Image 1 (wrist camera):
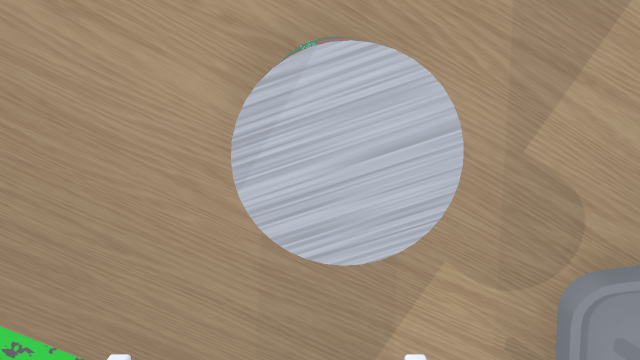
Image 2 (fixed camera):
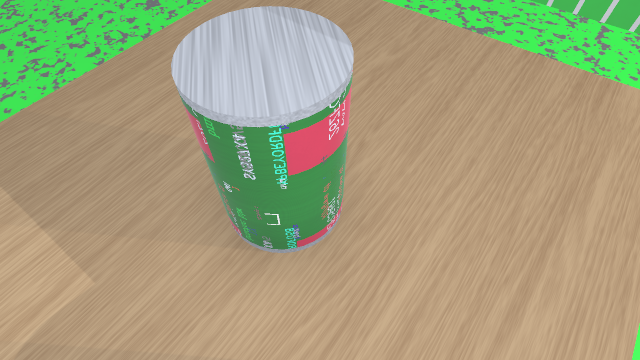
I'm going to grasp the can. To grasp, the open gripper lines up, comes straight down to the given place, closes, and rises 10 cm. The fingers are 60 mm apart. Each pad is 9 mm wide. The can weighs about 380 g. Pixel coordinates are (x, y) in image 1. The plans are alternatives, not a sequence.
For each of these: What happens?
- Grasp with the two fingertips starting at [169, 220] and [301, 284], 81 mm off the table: The fingers miss it, and close on air.
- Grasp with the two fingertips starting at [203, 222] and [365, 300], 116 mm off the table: The fingers miss it, and close on air.
